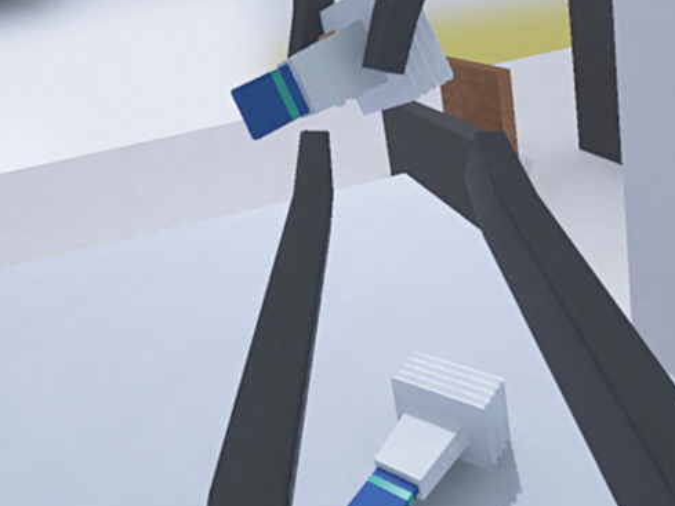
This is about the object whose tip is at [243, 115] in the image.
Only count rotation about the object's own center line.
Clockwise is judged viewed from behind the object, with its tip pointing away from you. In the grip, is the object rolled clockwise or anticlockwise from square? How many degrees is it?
21° clockwise
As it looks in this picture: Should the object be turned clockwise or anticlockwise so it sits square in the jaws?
Clockwise
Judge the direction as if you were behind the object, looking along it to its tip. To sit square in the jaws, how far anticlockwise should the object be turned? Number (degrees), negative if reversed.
21
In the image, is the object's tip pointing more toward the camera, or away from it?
Toward
